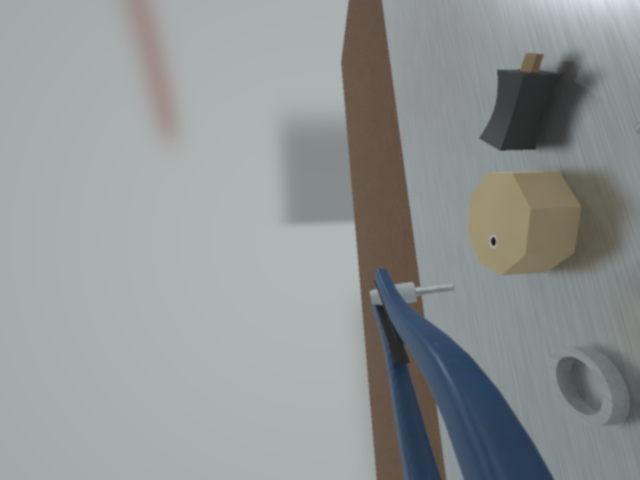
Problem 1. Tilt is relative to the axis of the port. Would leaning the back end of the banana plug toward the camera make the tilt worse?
No

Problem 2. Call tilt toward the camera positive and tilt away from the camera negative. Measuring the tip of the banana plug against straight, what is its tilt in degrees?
+11°

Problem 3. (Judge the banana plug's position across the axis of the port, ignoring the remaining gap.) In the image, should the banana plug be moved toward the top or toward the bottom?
Top

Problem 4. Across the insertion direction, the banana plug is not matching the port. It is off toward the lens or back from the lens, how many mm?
Toward the lens, 1 mm.

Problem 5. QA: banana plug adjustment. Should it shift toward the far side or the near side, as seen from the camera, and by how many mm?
Far side, 1 mm

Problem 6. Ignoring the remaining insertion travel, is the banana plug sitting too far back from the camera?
No.

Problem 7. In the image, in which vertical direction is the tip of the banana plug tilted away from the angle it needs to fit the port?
Up
